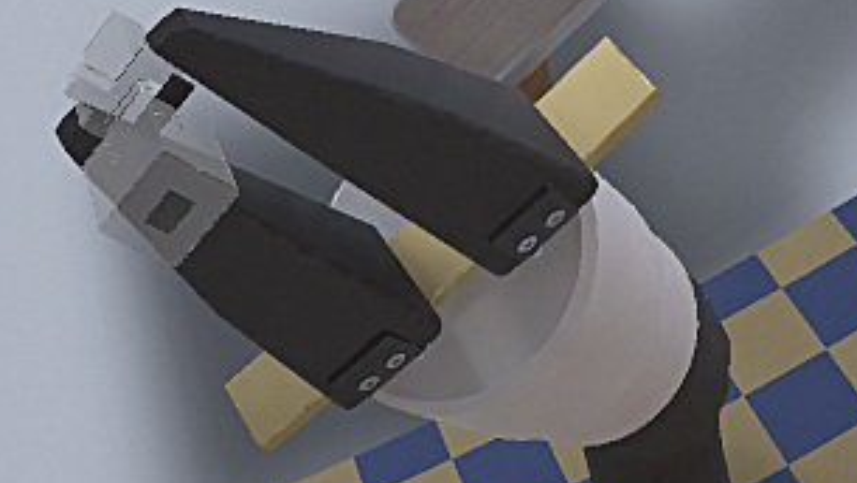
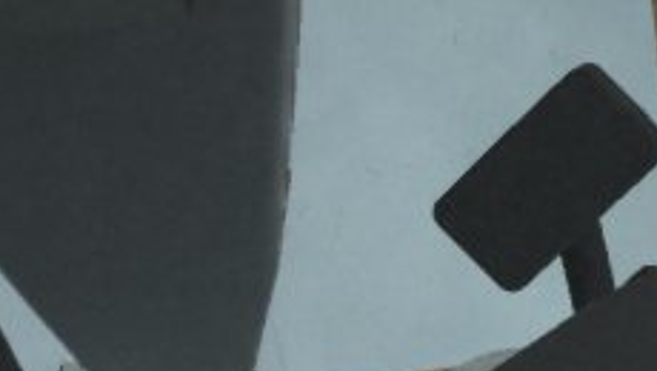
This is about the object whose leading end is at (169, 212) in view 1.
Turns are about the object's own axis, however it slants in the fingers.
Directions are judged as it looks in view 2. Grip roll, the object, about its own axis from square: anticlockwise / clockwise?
Clockwise

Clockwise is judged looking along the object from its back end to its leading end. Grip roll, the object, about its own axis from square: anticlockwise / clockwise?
Clockwise

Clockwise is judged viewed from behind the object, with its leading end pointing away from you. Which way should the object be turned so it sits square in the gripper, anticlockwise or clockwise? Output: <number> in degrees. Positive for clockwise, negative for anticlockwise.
-8

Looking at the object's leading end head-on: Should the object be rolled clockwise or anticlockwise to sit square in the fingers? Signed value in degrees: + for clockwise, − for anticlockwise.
+8
